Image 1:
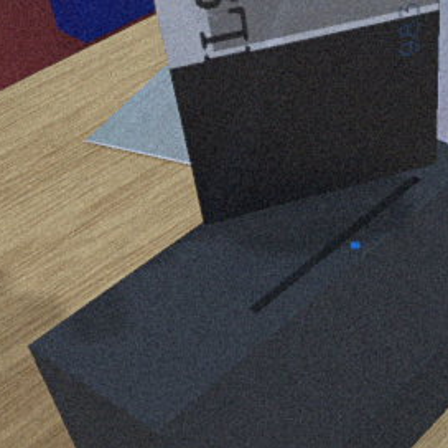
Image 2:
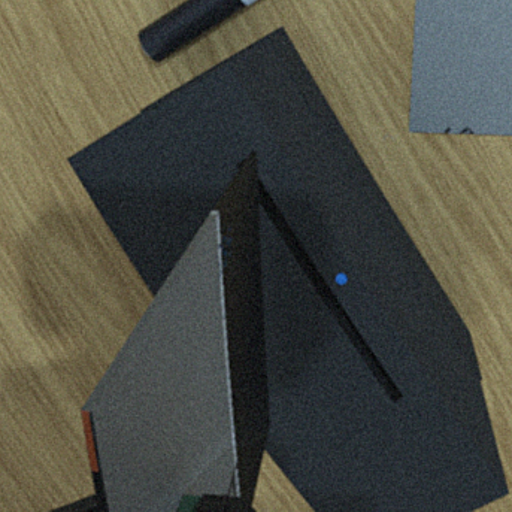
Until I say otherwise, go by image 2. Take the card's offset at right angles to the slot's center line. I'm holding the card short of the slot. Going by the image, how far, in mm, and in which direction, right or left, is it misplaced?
10.4 mm, left
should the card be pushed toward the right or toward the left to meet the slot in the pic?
toward the right
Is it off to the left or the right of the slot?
left
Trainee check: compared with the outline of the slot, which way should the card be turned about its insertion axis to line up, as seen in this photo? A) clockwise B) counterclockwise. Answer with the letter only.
B
